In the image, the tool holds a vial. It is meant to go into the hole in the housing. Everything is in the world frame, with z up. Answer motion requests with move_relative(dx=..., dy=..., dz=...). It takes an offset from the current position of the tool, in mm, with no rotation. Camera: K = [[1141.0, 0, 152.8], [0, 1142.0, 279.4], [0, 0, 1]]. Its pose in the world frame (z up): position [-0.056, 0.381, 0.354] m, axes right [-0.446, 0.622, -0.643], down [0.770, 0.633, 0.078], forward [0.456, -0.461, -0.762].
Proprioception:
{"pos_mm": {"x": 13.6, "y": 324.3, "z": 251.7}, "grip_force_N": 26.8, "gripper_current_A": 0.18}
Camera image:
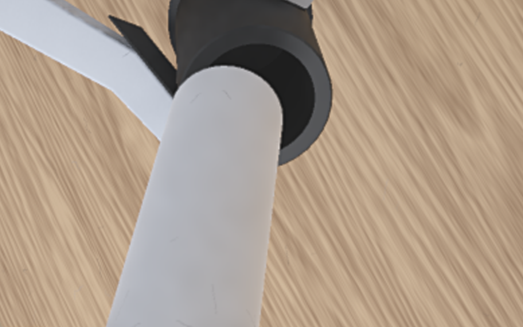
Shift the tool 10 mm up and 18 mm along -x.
move_relative(dx=-18.0, dy=0.0, dz=10.0)
